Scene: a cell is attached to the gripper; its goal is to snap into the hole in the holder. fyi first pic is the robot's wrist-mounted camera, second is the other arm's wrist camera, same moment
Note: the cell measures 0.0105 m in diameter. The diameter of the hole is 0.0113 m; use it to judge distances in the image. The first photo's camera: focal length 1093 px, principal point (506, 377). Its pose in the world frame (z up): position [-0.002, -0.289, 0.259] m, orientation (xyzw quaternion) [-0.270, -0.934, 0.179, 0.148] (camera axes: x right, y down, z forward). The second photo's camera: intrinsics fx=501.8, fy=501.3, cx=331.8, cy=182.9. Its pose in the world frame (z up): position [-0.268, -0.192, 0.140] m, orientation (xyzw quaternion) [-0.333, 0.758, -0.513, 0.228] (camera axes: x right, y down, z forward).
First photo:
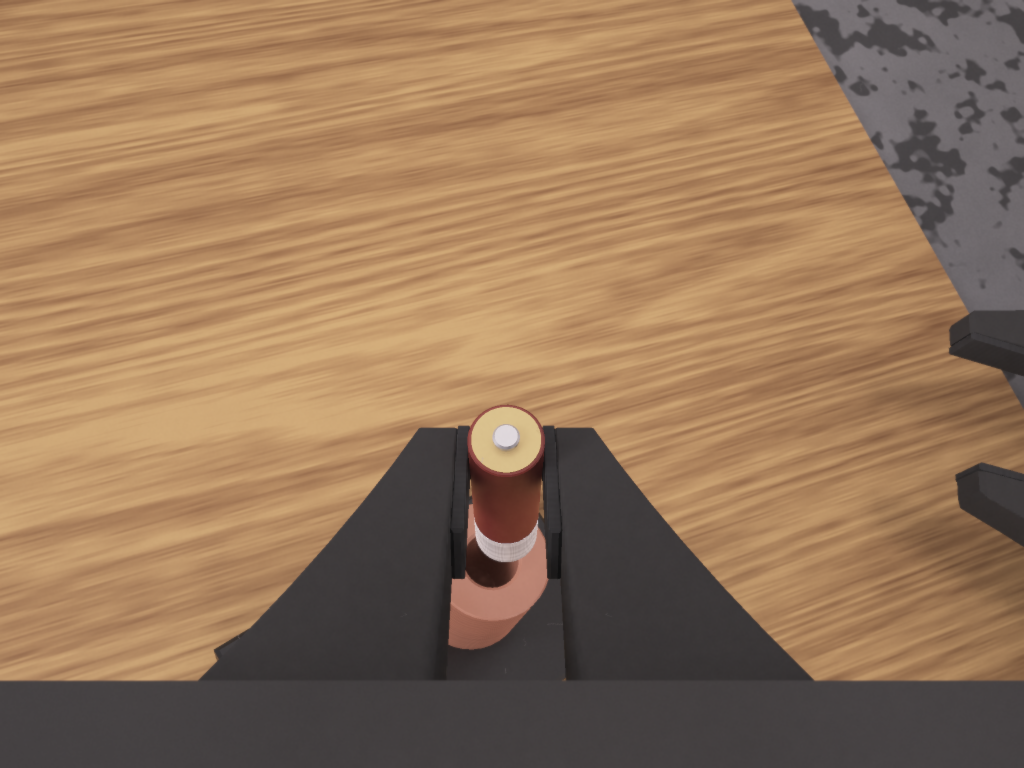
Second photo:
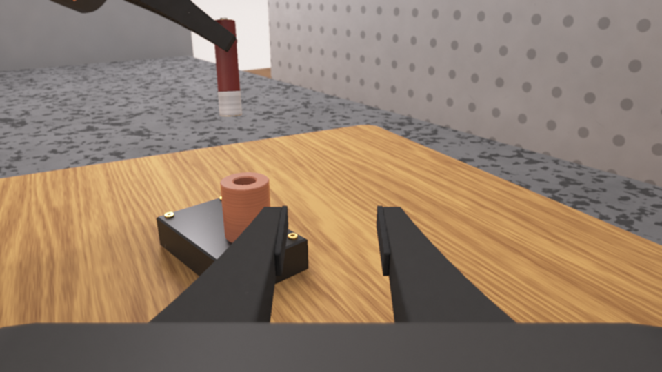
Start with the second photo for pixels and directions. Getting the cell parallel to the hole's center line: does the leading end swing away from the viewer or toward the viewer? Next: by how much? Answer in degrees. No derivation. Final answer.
away, 10 deg
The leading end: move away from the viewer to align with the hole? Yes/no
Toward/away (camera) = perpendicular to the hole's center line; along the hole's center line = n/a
no
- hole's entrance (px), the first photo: (491, 559)
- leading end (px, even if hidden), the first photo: (506, 532)
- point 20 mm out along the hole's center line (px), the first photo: (509, 530)
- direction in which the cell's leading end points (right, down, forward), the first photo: [0.00, 0.42, 0.91]
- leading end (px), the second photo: (230, 115)
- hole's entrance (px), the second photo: (244, 180)
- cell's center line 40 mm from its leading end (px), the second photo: (224, 29)
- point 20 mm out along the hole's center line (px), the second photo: (241, 142)
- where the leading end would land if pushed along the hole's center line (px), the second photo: (236, 178)
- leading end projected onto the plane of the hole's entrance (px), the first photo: (476, 580)
